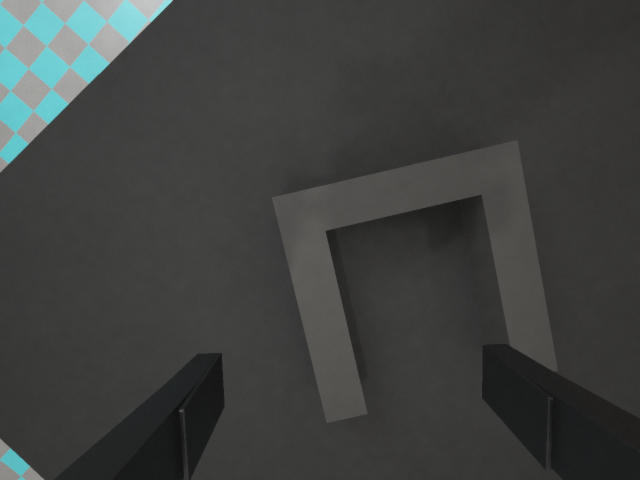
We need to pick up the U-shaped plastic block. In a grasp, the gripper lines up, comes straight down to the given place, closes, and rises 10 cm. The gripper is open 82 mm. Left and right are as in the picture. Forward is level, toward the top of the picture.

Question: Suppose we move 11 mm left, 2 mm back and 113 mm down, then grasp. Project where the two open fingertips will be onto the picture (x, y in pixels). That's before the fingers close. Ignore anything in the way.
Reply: (254, 296) and (380, 292)

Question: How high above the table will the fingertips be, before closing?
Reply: 10 mm

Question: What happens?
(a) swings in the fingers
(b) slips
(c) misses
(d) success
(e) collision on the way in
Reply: d
